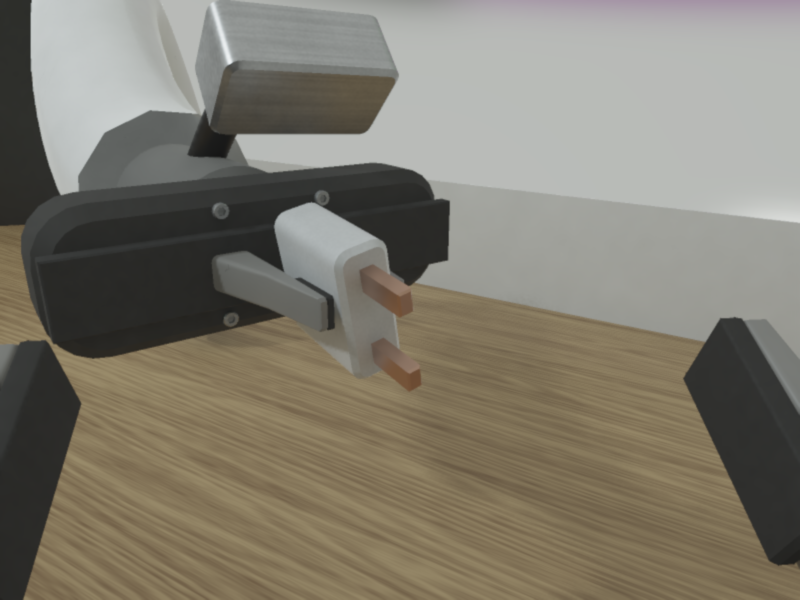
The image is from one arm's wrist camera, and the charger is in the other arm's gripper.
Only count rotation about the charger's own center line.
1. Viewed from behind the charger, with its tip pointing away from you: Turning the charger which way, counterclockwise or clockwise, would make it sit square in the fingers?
Counterclockwise
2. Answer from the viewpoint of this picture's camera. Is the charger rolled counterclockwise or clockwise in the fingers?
Counterclockwise
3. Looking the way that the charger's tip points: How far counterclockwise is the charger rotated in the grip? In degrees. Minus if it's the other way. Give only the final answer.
-12
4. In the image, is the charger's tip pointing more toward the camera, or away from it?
Toward
